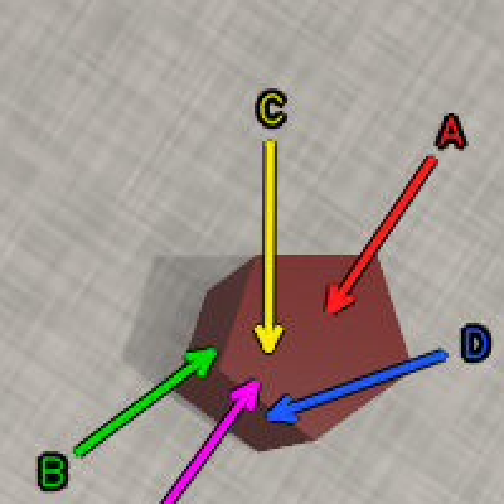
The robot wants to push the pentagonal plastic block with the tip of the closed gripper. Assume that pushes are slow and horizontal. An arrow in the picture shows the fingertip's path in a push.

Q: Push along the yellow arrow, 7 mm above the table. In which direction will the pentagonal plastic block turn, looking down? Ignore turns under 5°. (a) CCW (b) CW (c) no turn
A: c
